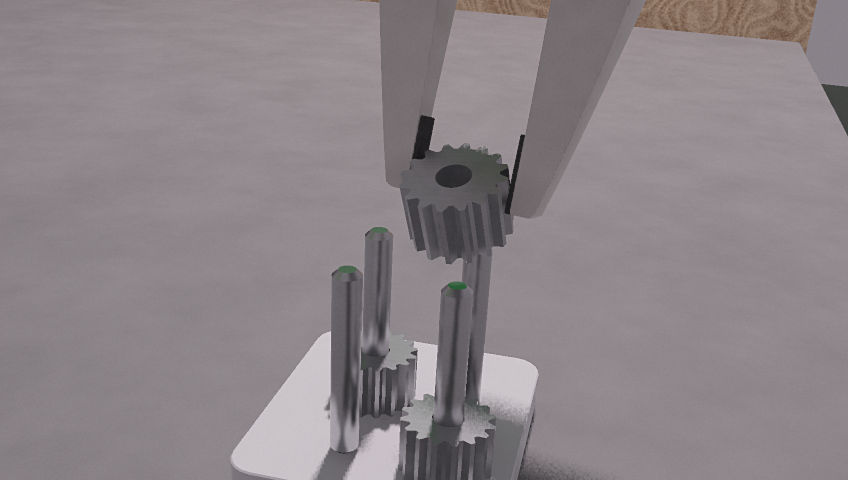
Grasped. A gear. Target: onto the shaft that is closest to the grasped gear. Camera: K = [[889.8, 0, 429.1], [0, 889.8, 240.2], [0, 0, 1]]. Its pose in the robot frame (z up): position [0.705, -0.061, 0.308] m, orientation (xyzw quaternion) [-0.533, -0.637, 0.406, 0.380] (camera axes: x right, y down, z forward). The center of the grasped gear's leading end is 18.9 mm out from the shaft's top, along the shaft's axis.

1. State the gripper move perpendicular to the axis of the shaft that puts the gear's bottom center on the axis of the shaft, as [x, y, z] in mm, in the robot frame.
[0.0, 0.0, 0.0]
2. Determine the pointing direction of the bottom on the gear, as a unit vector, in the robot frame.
[-0.35, 0.14, -0.93]
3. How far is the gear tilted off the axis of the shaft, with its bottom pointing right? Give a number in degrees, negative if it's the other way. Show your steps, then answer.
Bottom at (461, 227)
10 mm back along its center line: (457, 202)
If it were straight, that would be at (463, 196)
The difference has a component of 5.7 px left
At about 3.43 px/mm, that's 5.7 / 3.43 = 1.7 mm
Its tail end leans asin(1.7 / 10) = 10° that way, so its bottom points right
Answer: +10
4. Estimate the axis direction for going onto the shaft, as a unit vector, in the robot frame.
[0.00, 0.00, -1.00]
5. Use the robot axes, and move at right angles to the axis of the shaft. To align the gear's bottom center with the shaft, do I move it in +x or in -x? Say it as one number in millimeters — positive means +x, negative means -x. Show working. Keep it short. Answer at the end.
Move right ≈ 0.0 mm, along [-0.08, 1.00, 0.00]
Move away from the camera ≈ 0.0 mm, along [-1.00, -0.08, 0.00]
x: 0.0 × -0.08 + 0.0 × -1.0 = 0.0 mm
Answer: 0.0
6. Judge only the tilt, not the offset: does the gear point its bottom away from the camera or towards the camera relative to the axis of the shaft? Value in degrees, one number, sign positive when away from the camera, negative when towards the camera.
+20
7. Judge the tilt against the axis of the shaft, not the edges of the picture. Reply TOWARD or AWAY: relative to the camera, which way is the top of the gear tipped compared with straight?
TOWARD
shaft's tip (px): (457, 285)
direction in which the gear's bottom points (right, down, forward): [0.14, 0.74, 0.66]
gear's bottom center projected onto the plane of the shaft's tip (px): (457, 285)
